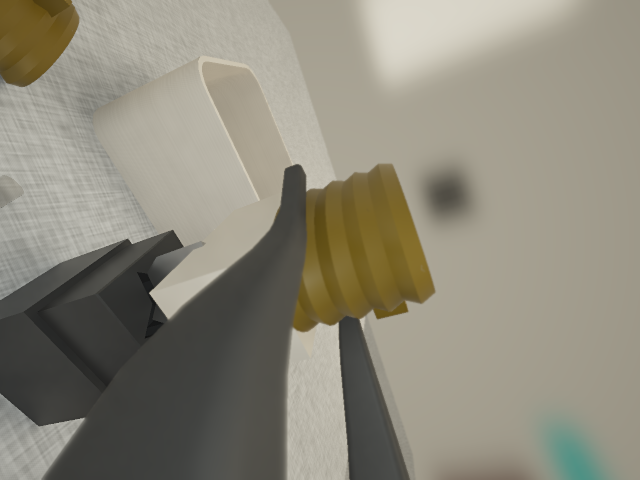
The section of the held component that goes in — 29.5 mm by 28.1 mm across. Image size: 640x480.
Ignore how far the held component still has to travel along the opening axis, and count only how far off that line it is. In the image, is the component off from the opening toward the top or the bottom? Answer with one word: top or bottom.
top

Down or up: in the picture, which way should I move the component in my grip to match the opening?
down

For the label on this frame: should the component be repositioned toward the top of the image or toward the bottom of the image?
Bottom
